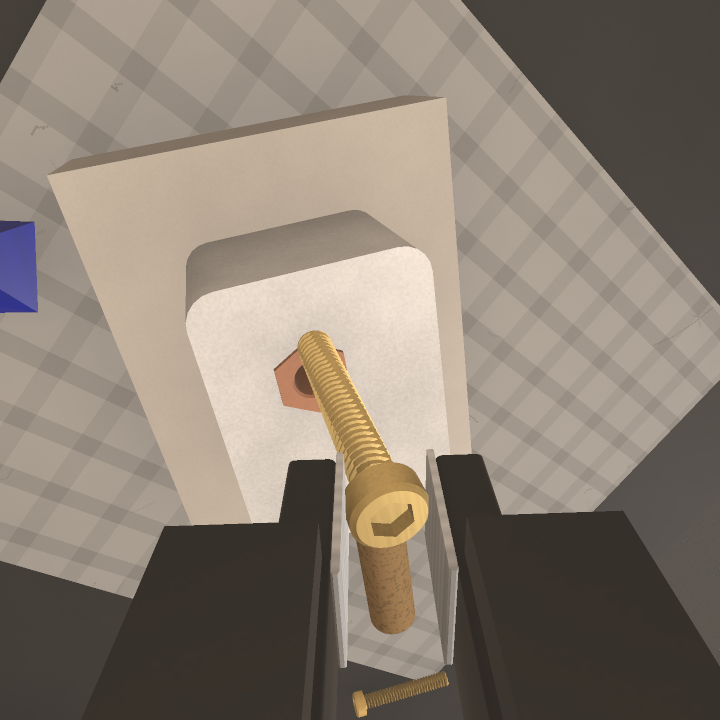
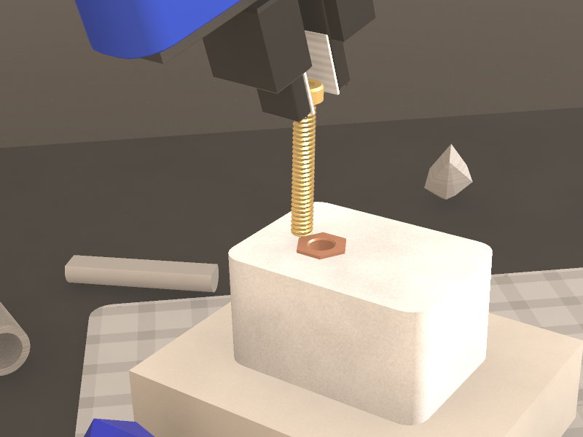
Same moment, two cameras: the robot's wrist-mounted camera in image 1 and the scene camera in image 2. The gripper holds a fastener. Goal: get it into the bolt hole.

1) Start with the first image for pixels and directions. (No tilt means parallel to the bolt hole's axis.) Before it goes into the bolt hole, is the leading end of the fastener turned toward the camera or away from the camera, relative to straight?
toward
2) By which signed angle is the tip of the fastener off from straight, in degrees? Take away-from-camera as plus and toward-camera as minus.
-3°
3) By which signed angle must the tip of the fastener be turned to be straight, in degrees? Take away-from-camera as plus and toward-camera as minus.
+3°
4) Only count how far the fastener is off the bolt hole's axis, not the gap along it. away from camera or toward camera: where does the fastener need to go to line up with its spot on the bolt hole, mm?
away from camera, 9 mm
